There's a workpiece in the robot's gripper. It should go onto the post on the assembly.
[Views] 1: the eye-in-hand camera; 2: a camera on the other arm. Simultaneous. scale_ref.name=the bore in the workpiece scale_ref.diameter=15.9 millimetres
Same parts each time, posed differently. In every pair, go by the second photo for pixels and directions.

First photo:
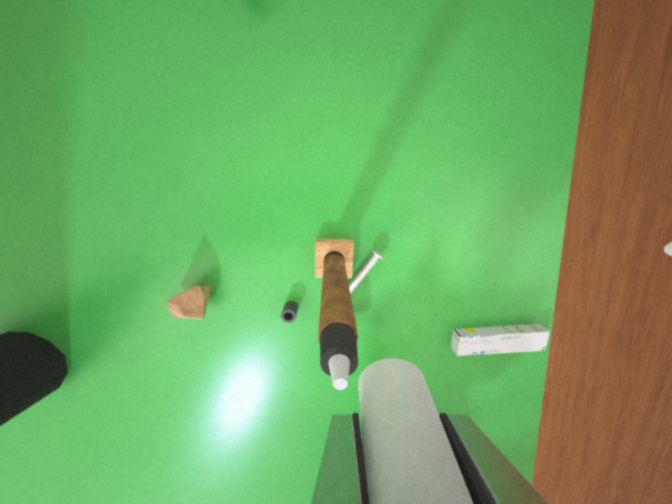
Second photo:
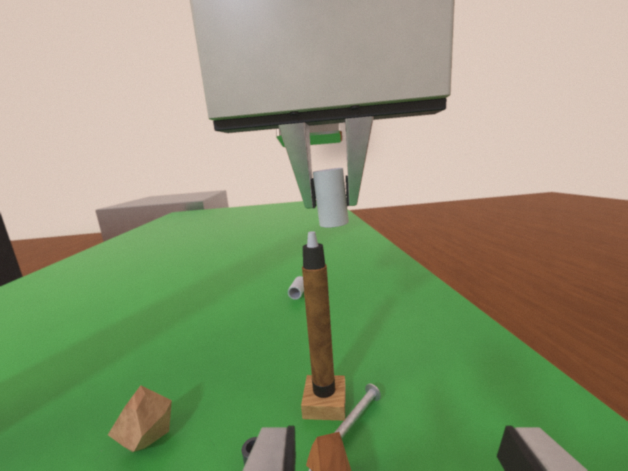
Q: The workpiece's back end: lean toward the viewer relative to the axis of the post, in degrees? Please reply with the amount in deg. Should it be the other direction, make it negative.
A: 1
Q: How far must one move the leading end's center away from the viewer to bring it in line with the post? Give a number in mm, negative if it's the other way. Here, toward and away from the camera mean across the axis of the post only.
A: -3.2
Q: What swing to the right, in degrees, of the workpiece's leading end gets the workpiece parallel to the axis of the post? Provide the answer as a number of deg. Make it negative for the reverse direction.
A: -3
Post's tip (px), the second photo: (311, 232)
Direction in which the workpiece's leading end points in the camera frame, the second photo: [0.13, 0.95, 0.27]

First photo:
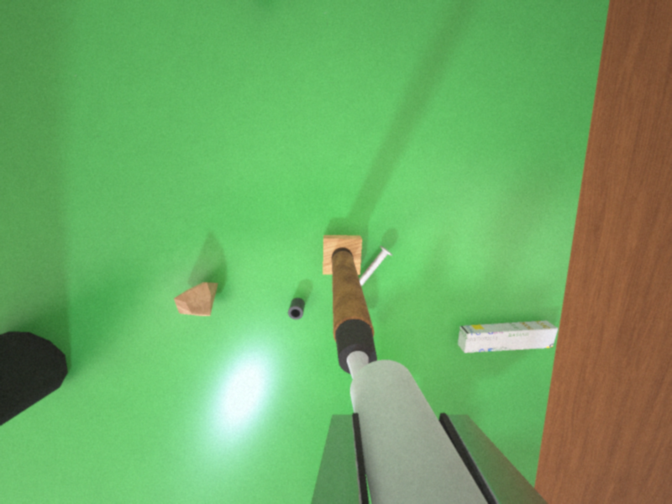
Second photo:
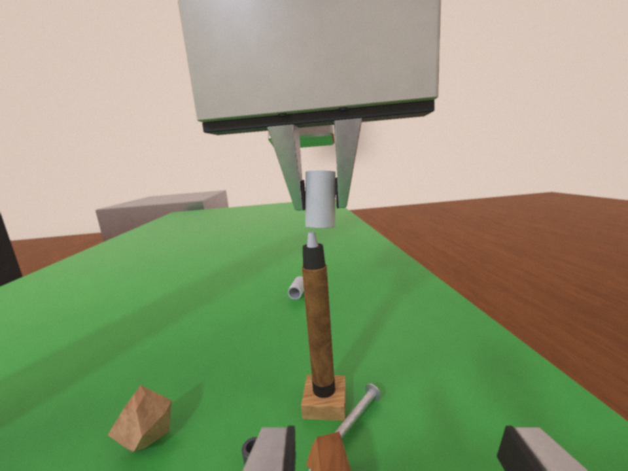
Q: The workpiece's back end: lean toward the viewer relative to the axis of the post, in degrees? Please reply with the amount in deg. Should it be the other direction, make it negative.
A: -7
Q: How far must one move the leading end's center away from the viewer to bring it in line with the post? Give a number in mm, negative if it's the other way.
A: -0.3
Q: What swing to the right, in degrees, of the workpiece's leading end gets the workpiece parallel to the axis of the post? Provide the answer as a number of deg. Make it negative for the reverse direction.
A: 4
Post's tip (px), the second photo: (311, 232)
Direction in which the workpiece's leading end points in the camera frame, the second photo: [0.00, 0.99, 0.12]

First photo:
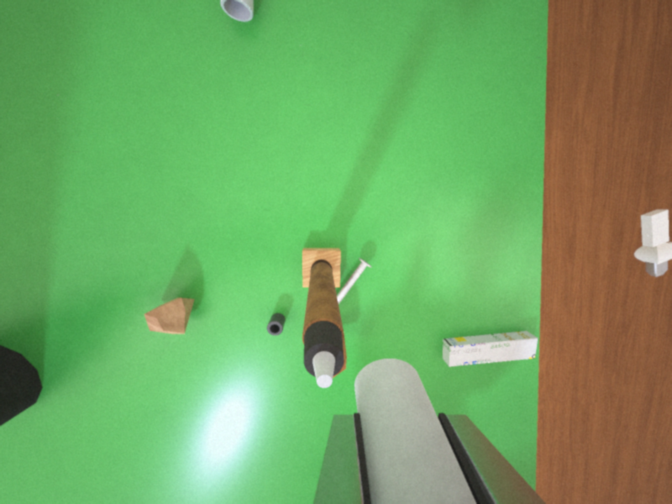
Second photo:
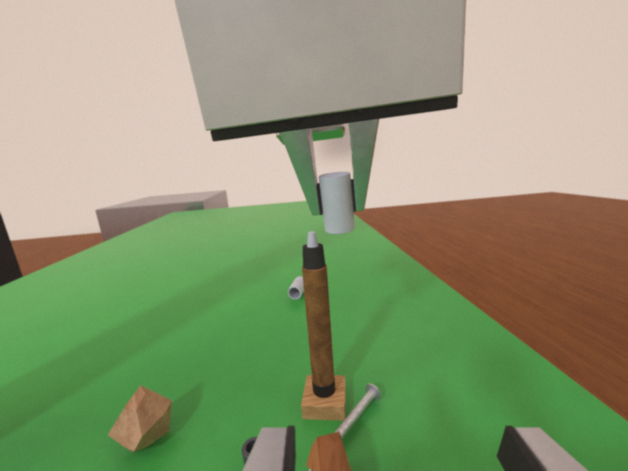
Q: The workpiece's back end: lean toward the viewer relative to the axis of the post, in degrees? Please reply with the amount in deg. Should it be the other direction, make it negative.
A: 6
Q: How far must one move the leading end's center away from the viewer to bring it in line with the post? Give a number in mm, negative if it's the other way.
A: 1.8
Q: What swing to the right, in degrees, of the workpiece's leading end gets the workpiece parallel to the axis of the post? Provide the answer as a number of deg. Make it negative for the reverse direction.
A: -3
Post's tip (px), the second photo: (311, 232)
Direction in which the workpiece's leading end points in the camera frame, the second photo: [0.13, 0.93, 0.34]

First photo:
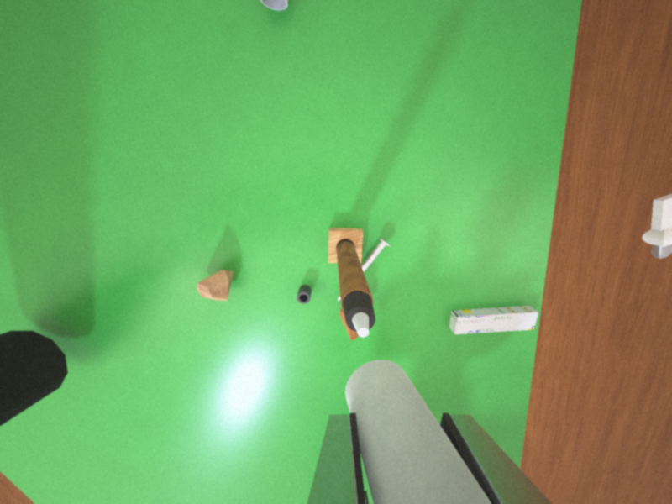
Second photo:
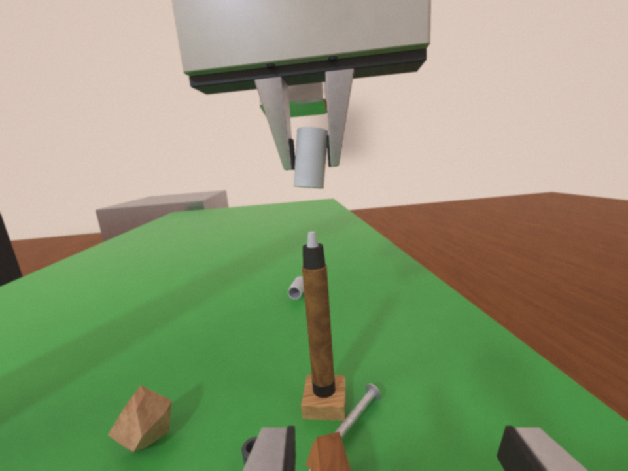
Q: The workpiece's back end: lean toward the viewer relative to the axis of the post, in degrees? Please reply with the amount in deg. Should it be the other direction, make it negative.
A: -6
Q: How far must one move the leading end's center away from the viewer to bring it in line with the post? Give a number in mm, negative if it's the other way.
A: -2.1
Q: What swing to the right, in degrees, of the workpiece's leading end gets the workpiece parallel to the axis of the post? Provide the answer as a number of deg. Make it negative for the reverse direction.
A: 9
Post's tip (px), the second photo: (311, 232)
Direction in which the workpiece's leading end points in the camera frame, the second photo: [-0.08, 0.99, 0.14]

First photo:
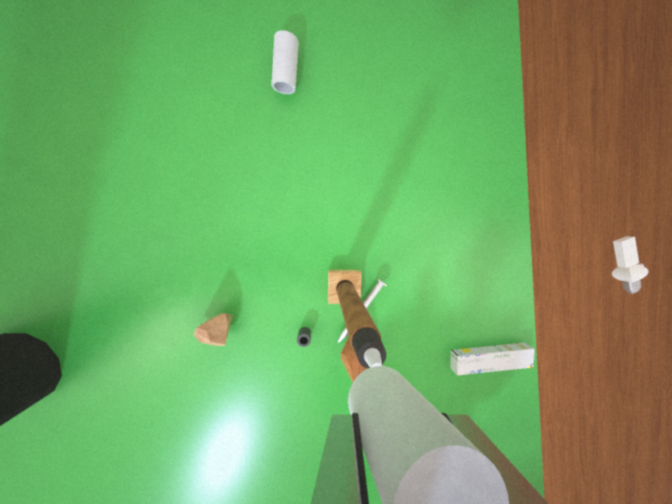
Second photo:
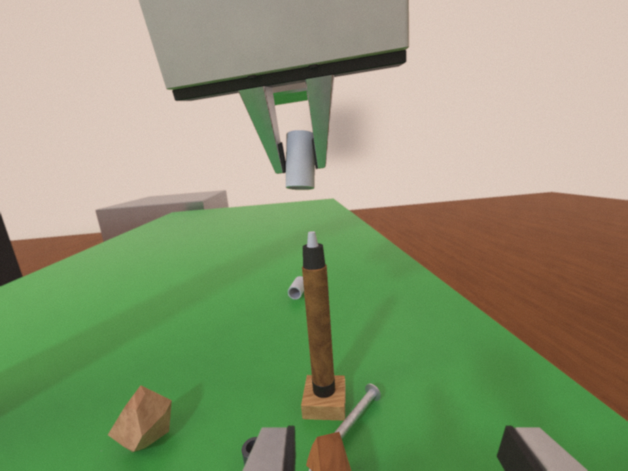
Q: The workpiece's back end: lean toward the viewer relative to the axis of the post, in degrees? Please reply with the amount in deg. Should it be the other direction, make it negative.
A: -13
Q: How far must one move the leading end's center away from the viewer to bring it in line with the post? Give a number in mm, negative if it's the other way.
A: -9.9
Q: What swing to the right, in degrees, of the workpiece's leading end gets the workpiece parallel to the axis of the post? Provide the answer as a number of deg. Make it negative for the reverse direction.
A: 6
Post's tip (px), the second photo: (311, 232)
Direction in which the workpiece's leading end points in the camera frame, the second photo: [-0.02, 1.00, 0.02]

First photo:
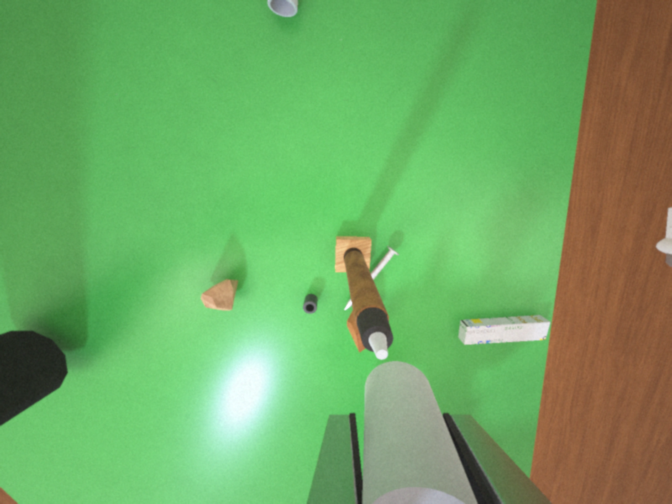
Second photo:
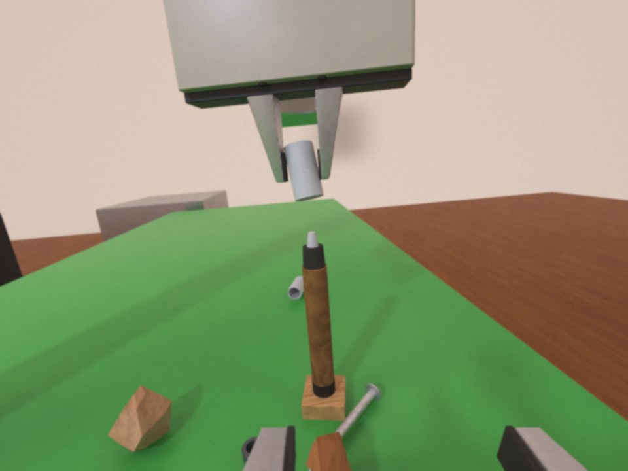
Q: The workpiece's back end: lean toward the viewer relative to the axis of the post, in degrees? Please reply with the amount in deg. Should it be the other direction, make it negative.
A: -13
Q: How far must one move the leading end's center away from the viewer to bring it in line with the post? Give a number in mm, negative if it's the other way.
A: -5.6
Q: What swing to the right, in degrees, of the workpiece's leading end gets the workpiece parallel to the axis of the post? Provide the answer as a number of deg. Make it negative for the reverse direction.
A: -8
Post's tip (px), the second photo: (311, 232)
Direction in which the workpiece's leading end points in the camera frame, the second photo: [0.21, 0.98, 0.02]
